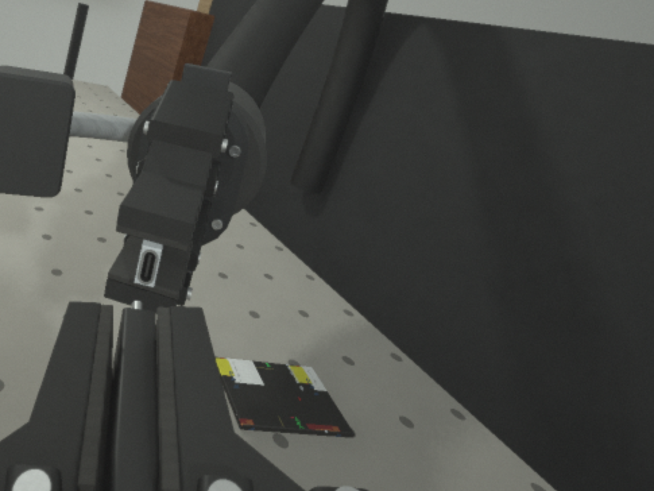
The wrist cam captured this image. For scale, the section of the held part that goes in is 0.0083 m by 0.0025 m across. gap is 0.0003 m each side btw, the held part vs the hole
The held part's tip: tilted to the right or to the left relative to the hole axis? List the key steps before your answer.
Tip at (135, 315)
30 mm back along its center line: (130, 432)
If it were straight, that would be at (113, 413)
The difference has a component of 20.9 px to the right
At about 6.01 px/mm, that's 20.9 / 6.01 = 3.5 mm
Its back end leans asin(3.5 / 30) = 7° that way, so its tip points to the left
Final answer: Left
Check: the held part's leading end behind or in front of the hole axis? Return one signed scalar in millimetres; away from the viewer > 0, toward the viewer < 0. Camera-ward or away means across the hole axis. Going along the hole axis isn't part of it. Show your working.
Tip at (135, 315), hole at (147, 267)
Gap along the axis ≈ 20.4 mm
Pushed straight in, it lands at (144, 274)
Its miss has a component of 8.0 px away from the viewer
Scale that way ≈ 3.39 px/mm
Offset = 8.0 / 3.39 = 2.4 mm
Final answer: 2.4
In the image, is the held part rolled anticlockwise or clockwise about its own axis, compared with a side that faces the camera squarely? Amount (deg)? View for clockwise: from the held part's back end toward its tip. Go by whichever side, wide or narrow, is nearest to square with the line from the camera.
7° clockwise
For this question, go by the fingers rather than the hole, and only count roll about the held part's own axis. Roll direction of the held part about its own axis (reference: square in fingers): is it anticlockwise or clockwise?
Clockwise
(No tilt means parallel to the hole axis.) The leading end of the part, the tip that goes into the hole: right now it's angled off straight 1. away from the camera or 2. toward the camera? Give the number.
2
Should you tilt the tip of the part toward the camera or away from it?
away
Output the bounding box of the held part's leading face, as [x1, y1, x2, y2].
[128, 299, 142, 329]
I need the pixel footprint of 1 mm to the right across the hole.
3.7
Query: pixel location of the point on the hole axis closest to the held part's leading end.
(139, 306)
